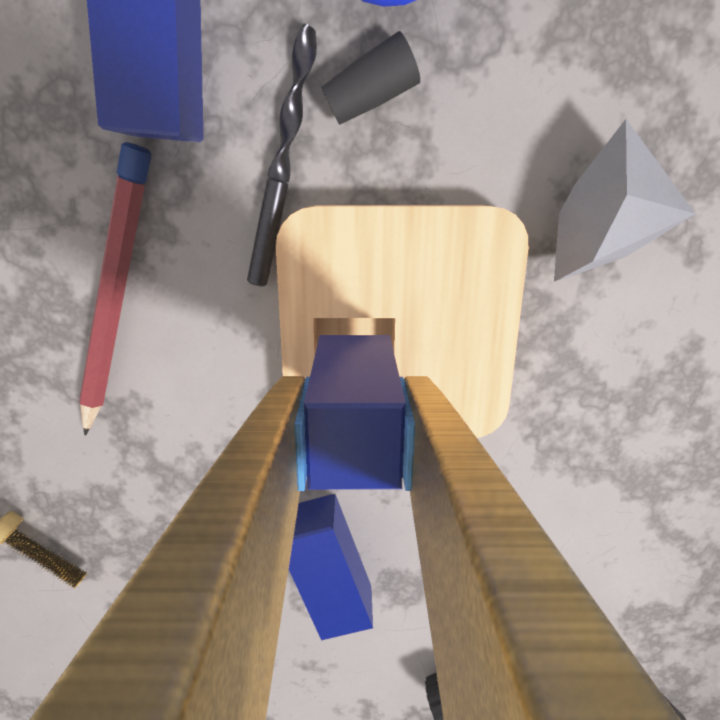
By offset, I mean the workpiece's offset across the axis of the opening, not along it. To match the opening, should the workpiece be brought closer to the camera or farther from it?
Closer
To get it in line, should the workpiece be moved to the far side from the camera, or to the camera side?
To the camera side, 1 mm.
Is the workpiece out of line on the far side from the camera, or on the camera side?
On the far side from the camera, 1 mm.
